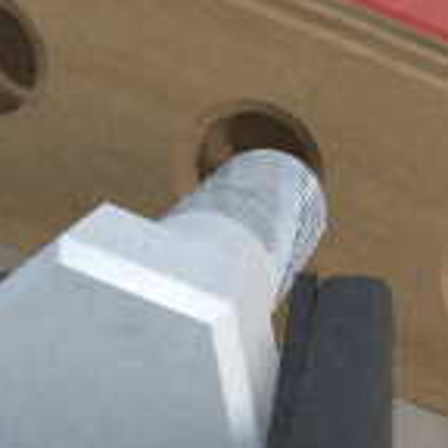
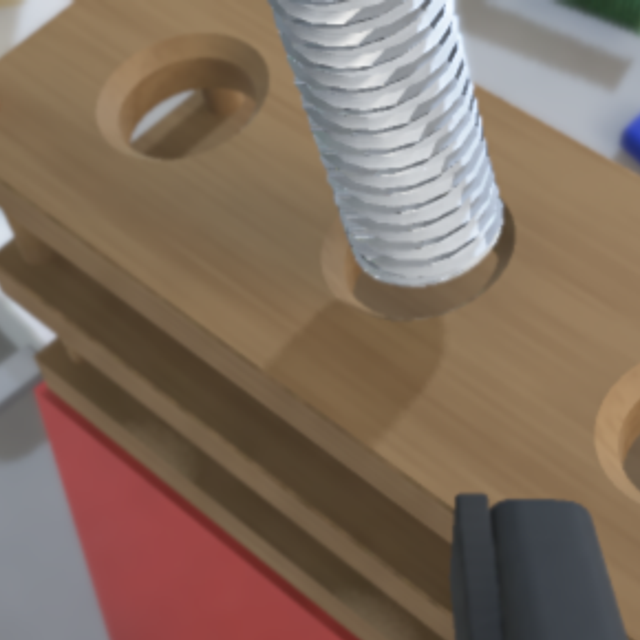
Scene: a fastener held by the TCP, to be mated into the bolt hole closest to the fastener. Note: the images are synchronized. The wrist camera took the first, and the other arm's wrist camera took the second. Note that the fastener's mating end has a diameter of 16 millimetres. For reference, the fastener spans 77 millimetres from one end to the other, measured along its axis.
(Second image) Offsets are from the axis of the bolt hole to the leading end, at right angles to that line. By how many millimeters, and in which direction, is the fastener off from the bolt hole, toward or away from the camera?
4.4 mm toward the camera
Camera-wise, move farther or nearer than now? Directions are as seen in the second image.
Farther
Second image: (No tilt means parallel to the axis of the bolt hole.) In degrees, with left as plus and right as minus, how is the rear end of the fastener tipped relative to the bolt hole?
+2°
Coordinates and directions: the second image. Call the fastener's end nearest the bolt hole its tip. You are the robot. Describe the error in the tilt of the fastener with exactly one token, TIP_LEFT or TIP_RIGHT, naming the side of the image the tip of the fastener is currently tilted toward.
TIP_RIGHT
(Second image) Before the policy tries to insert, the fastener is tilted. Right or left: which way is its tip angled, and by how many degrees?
Right, 2 degrees
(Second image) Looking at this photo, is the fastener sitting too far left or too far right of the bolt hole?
It's sitting too far right.
